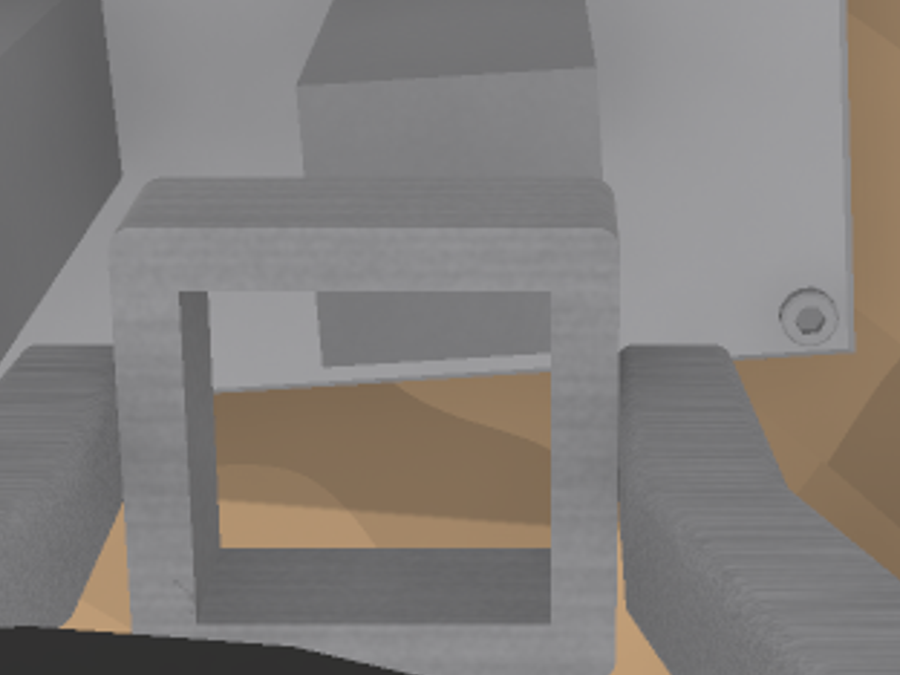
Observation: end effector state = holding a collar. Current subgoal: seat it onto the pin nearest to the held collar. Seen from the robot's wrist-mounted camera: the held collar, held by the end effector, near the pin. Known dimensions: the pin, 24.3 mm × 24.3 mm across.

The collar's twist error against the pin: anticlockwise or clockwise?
The twist error is clockwise.

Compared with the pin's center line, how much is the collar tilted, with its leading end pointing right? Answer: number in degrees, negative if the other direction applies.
0.7

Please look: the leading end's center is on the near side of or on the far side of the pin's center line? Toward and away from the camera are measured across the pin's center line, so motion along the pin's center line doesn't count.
far side

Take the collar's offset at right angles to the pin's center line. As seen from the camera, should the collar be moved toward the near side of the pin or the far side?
near

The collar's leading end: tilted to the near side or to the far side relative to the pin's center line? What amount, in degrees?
near side, 1.5°
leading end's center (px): (382, 396)
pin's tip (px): (457, 220)
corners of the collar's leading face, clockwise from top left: (138, 176), (615, 176), (611, 603), (163, 603)
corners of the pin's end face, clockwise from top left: (295, 86), (596, 67), (612, 349), (322, 367)
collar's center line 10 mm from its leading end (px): (371, 452)
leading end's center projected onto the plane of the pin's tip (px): (389, 350)
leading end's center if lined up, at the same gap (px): (453, 258)
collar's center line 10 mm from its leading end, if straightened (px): (373, 449)
